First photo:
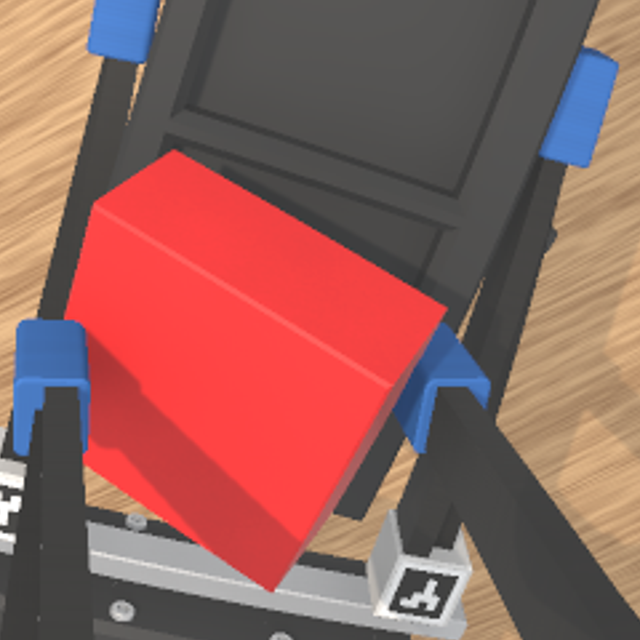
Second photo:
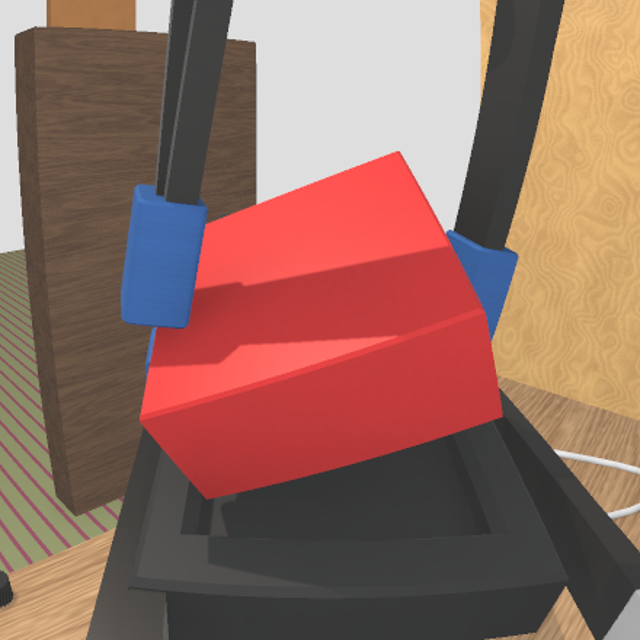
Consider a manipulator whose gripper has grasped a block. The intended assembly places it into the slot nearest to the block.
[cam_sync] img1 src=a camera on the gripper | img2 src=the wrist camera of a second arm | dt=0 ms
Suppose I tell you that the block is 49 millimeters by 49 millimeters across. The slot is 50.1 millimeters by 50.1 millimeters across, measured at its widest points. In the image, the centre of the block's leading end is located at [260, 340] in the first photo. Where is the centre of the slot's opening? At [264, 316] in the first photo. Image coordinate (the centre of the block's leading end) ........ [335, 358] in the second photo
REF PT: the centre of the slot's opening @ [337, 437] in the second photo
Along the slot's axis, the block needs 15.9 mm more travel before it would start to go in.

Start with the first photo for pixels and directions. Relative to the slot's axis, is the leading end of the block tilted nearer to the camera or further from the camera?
Nearer

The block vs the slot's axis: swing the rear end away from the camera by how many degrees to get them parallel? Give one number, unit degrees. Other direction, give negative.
-3

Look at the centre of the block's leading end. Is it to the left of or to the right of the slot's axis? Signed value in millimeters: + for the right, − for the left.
-1

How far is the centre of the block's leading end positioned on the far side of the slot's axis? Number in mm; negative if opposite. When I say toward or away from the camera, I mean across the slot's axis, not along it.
-4

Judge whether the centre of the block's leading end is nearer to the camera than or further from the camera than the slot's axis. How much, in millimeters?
4 mm nearer

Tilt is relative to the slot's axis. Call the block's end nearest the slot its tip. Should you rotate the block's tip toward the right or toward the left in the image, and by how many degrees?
Toward the left, 28°

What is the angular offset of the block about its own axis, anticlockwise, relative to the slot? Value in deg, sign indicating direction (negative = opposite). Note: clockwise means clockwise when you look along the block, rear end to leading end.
-1

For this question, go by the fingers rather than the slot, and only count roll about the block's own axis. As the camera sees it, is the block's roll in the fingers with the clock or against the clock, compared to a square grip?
with the clock
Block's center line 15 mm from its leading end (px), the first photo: [215, 386]
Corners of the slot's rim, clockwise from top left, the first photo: [172, 146], [446, 235], [340, 463], [92, 388]
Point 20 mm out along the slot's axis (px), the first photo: [265, 372]
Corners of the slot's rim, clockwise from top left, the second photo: [217, 365], [430, 371], [495, 526], [194, 526]
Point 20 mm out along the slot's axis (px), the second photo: [350, 347]
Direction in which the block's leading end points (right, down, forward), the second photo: [0.44, 0.75, 0.49]
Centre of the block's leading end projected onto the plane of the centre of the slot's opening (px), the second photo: [326, 427]
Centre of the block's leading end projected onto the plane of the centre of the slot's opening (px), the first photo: [259, 298]
